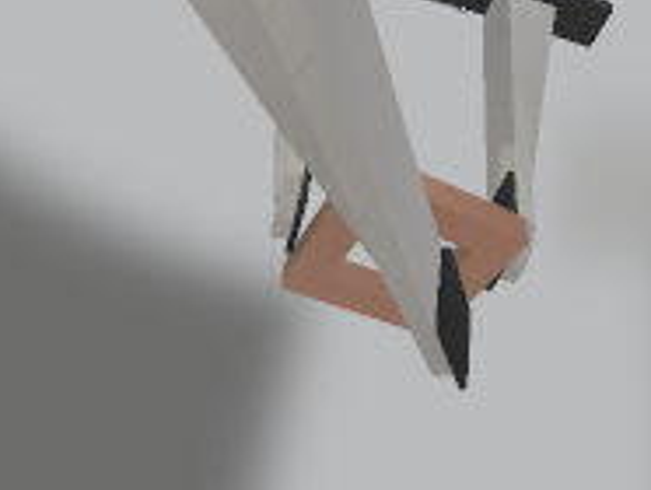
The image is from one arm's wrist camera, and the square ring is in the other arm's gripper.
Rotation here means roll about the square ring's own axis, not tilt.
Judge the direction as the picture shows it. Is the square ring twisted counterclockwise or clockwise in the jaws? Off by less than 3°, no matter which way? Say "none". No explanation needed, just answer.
clockwise

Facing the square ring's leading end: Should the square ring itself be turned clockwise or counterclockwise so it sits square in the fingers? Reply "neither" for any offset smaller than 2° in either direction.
counterclockwise

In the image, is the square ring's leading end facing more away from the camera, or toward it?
toward

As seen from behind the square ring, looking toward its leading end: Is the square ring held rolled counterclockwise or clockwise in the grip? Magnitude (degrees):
counterclockwise, 13°
